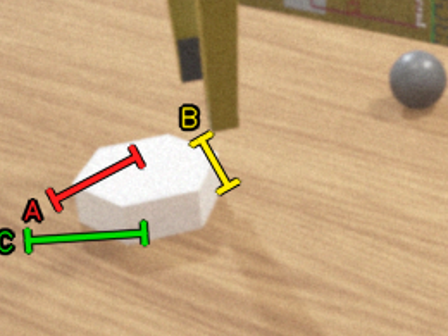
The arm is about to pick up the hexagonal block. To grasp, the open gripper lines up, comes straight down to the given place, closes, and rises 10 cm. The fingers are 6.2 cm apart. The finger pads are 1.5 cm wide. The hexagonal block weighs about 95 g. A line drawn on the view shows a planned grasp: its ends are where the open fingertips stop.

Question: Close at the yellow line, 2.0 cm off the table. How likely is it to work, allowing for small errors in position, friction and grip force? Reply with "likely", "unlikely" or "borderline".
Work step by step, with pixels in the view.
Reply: Open fingertips: (201, 139) and (228, 186)
Way in: clear.
The fingers overlap it by 0.5 cm from their tips.
They meet a corner or a slope.
That's too steep for friction to hold.
Answer: unlikely
